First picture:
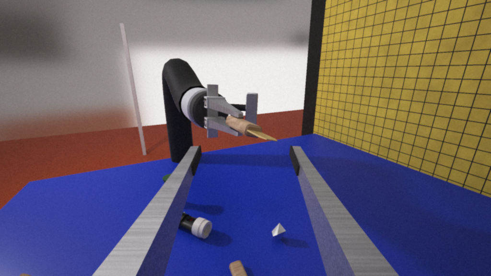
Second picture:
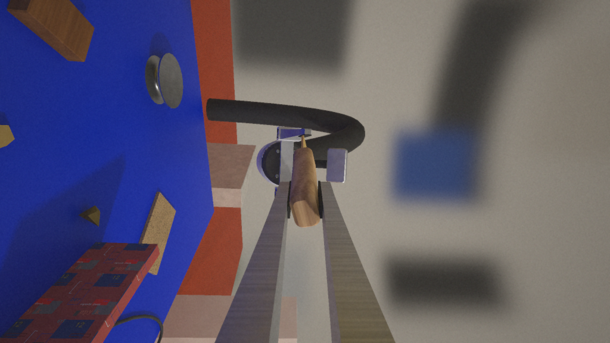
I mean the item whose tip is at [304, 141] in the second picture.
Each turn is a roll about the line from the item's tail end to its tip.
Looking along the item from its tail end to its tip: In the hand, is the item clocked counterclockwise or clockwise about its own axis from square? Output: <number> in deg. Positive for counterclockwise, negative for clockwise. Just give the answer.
12.8
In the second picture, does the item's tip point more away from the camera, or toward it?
away
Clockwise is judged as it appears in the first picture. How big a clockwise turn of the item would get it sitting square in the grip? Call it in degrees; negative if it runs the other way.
-12.8
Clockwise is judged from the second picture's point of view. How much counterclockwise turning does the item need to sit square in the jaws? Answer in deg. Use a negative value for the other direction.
-12.8
